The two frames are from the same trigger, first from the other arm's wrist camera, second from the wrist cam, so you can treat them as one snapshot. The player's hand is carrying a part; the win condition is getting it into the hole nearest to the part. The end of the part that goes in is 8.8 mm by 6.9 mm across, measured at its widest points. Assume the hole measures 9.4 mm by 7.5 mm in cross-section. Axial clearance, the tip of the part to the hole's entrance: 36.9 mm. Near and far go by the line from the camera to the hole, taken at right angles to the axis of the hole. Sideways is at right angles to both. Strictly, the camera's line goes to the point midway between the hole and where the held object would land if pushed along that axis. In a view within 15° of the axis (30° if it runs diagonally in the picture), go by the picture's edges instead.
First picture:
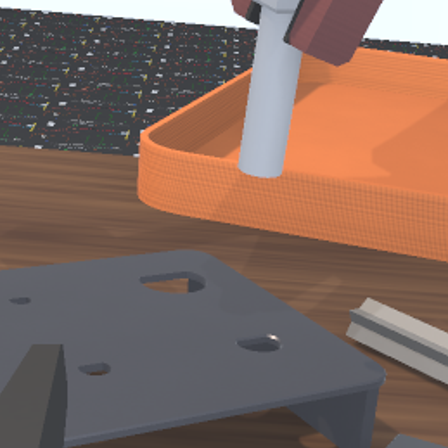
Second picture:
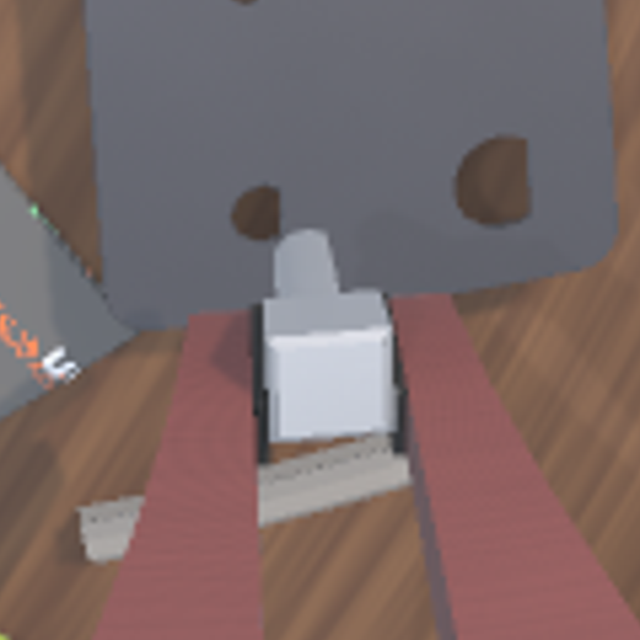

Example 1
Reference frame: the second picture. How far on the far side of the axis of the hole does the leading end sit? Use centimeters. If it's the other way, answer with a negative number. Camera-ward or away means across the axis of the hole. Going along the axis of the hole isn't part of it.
-0.2
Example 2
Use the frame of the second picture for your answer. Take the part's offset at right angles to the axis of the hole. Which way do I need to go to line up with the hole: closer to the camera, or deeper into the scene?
Deeper into the scene.
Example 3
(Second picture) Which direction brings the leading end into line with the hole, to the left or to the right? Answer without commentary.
Left
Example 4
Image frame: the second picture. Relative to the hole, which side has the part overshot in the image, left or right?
Right
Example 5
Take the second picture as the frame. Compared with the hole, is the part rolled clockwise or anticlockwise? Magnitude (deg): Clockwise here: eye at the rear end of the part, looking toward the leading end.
Clockwise, 1°
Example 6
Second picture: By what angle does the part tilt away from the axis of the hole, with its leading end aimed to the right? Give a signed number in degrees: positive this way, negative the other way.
+6
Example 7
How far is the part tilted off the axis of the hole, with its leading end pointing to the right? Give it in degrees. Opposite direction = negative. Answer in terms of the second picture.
+6
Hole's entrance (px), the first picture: (259, 342)
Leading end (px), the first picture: (260, 169)
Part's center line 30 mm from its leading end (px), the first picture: (284, 14)
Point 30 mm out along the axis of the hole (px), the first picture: (273, 203)
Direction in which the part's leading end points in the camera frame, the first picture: [-0.14, 0.84, 0.53]
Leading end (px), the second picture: (307, 260)
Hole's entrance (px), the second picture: (262, 215)
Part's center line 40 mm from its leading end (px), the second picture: (327, 368)
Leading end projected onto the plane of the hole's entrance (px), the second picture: (270, 196)
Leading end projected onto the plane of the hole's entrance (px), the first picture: (243, 341)
